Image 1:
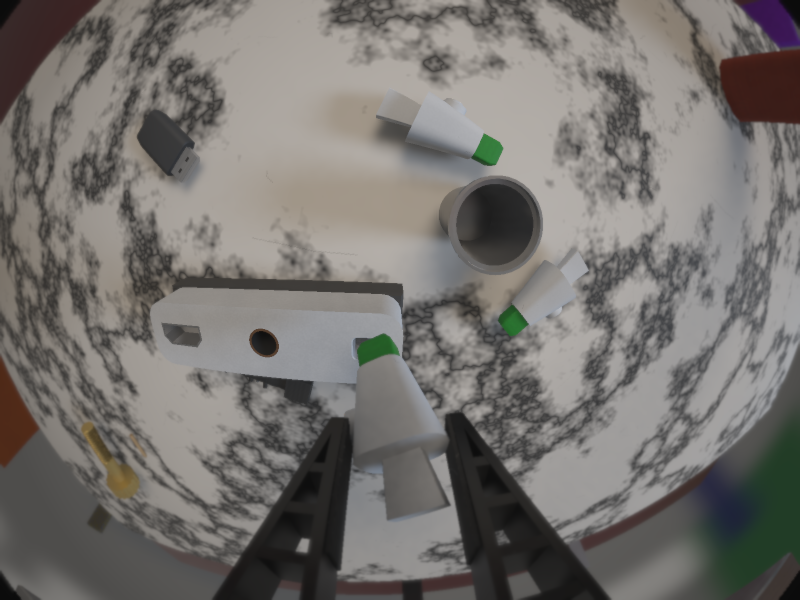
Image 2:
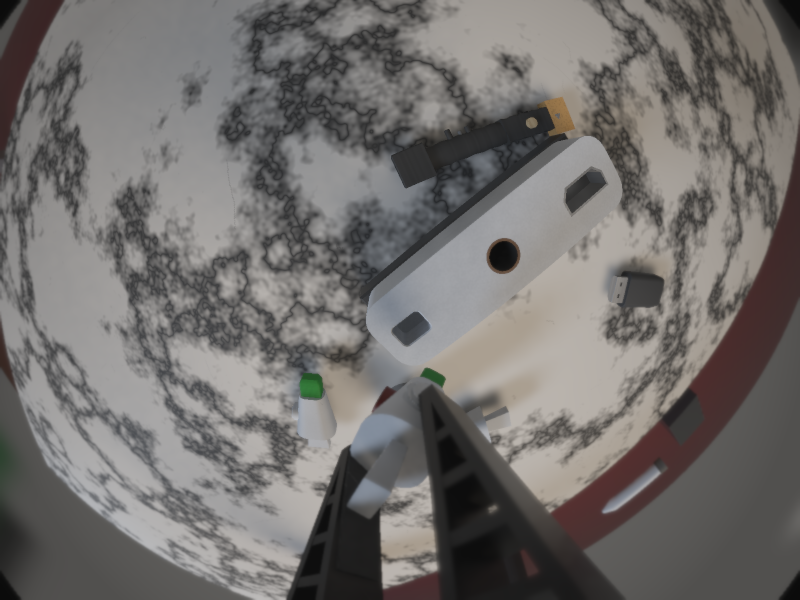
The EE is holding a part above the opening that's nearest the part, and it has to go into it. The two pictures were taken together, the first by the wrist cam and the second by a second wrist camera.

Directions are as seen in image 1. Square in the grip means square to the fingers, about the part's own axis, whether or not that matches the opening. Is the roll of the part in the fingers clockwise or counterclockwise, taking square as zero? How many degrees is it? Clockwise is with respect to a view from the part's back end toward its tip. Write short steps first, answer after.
Across its tip, its midline runs from (364, 348) to (388, 338)
Square in the fingers, that would run from (362, 345) to (389, 341)
So it's rolled about 21° counterclockwise
So: counterclockwise, 21 degrees
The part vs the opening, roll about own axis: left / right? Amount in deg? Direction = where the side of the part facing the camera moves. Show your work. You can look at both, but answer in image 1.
Across its tip, its midline runs from (364, 348) to (388, 338)
Matched to the opening, that would run from (362, 344) to (389, 342)
So it's rolled about 27° left
So: left, 27 degrees
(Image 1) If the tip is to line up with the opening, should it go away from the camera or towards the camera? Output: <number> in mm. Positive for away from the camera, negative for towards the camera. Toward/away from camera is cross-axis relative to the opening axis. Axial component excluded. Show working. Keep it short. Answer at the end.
Image 1: tip at (376, 343), opening at (369, 349)
Image 2: tip at (430, 380), opening at (411, 329)
Let g be the gap along the axis, d the offset away from image 1's camera, and s the offset to the right in image 1
s ≈ 1.9 mm
In image 1 it looks -2.0 mm out along the axis: 0.51 g + 0.86 d - 0.02 s = -2.0
In image 2 it looks 16.7 mm out along the axis: 0.45 g - 0.79 d + 0.41 s = 16.7
Solving: g = 15.4 mm, d = -11.4 mm
So: 11.4
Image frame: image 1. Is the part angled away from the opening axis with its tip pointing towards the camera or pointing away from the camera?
towards
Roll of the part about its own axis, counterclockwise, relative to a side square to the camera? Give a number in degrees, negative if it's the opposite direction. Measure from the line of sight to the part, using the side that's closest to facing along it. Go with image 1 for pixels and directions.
16
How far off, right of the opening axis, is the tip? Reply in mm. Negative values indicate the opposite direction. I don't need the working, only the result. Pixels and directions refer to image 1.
1.9
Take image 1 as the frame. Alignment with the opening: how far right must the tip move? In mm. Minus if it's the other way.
-1.9
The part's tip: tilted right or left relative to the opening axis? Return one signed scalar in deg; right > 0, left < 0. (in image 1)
-13
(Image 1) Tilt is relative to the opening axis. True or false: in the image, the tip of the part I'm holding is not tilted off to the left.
False
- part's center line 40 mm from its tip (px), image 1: (410, 480)
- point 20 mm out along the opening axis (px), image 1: (365, 384)
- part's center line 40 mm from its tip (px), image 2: (382, 473)
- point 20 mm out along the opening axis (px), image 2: (416, 361)
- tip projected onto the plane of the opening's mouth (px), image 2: (425, 355)
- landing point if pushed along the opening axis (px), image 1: (377, 320)
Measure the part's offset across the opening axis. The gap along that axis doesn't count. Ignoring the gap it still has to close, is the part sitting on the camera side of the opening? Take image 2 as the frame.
No
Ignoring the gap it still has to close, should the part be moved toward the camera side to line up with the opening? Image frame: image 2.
Yes
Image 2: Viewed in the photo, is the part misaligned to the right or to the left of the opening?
Right
